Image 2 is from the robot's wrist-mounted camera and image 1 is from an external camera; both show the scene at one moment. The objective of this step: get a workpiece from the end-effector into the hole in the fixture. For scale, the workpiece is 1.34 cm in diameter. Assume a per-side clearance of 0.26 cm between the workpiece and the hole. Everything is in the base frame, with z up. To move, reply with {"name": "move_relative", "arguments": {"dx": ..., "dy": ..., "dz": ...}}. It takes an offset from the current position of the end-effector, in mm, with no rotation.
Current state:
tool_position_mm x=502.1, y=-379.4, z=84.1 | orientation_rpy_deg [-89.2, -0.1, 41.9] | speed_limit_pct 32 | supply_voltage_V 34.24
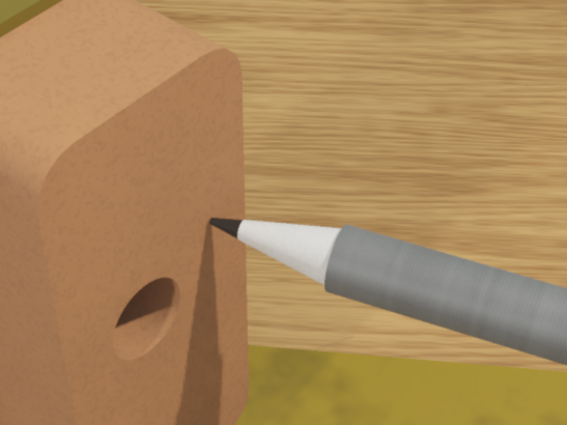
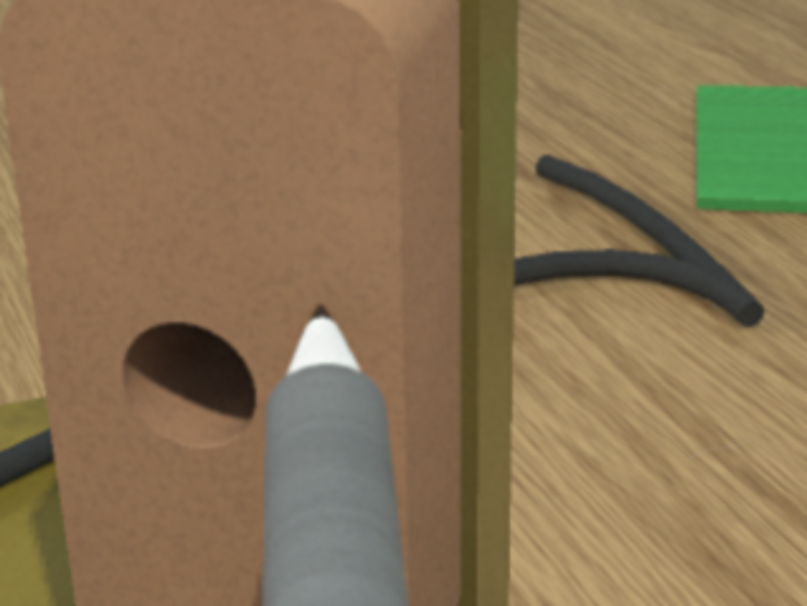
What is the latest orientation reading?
[-89.2, -0.1, 41.9]
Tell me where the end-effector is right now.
x=502.1, y=-379.4, z=84.1
